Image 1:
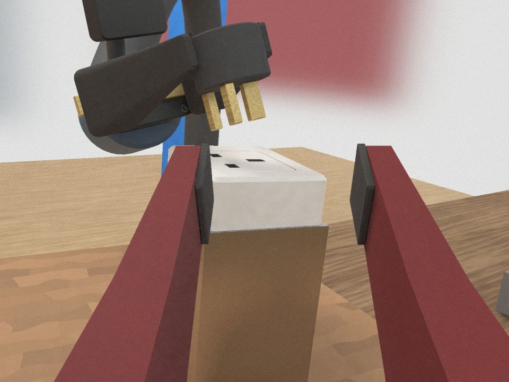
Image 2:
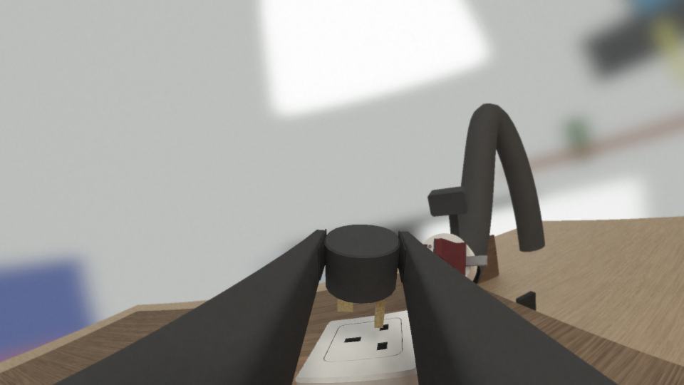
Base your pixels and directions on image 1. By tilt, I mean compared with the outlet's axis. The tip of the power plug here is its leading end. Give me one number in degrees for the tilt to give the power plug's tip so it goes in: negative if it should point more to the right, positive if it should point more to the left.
+19°
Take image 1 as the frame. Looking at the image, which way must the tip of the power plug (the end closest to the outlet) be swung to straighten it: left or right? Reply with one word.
left
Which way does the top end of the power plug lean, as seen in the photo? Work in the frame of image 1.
Left
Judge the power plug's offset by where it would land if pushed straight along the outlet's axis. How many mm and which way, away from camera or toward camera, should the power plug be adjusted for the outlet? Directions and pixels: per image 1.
1.2 mm toward the camera.
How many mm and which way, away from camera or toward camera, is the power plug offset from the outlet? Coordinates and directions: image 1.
1.2 mm away from the camera.
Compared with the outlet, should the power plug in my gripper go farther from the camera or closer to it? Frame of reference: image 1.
It should go closer to the camera.
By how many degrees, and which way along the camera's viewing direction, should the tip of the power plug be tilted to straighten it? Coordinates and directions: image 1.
9° away from the camera
